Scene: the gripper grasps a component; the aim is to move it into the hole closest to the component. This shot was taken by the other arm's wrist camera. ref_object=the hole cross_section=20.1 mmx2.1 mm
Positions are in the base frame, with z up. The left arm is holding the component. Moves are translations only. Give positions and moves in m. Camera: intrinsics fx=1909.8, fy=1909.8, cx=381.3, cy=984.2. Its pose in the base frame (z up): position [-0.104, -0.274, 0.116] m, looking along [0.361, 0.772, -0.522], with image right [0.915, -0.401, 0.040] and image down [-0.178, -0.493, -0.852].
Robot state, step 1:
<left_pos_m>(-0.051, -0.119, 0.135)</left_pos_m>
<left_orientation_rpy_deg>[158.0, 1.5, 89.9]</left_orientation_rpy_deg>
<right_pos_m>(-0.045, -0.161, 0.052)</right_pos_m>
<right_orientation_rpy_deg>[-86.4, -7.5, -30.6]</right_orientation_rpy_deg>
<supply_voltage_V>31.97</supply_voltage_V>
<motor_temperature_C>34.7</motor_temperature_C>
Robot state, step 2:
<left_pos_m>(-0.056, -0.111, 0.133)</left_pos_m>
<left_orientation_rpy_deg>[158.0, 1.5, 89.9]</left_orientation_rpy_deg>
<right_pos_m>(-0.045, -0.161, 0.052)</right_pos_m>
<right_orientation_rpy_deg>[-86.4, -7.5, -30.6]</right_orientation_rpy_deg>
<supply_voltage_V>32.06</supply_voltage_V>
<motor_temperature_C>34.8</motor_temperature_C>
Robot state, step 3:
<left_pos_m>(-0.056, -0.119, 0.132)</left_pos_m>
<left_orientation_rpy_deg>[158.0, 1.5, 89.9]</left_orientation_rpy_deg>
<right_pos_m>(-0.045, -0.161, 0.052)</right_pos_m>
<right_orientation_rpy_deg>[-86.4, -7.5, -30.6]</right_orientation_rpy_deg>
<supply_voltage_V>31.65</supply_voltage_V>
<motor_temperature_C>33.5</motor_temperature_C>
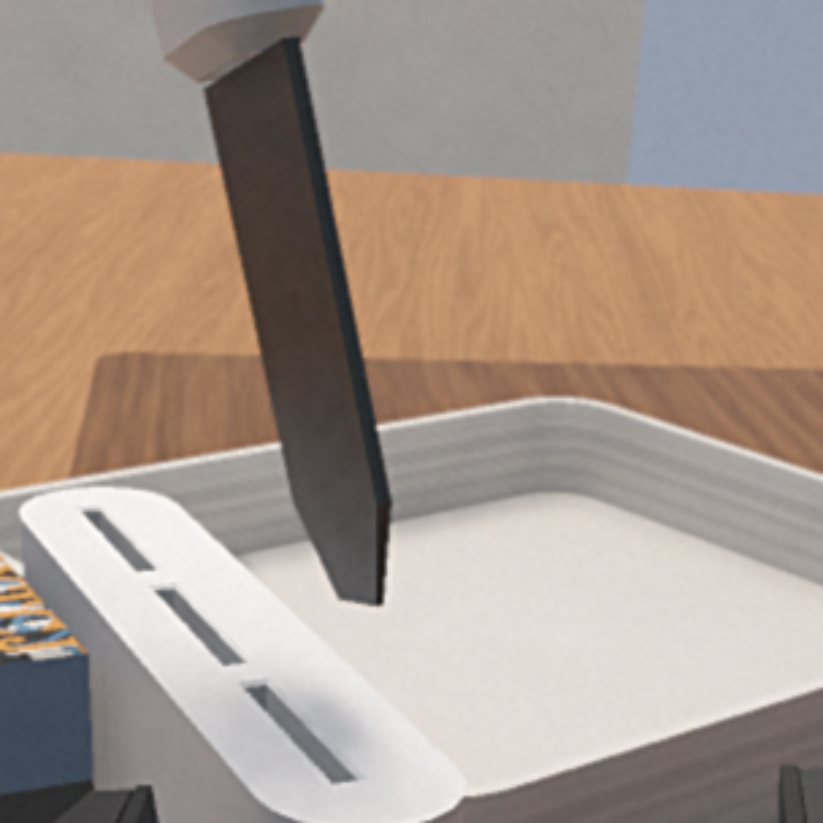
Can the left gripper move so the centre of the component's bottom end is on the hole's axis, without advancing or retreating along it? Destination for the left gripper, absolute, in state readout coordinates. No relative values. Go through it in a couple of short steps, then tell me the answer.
Now at (-0.056, -0.119, 0.132)
Move by (-0.006, -0.002, 0.000)
x: -0.056 - 0.006 = -0.062
y: -0.119 - 0.002 = -0.121
z: 0.132 + 0.000 = 0.132
Answer: (-0.062, -0.121, 0.132)

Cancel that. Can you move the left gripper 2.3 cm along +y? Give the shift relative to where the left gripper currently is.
(0.000, 0.023, 0.000)

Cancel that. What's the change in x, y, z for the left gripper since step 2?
(0.000, -0.008, -0.001)
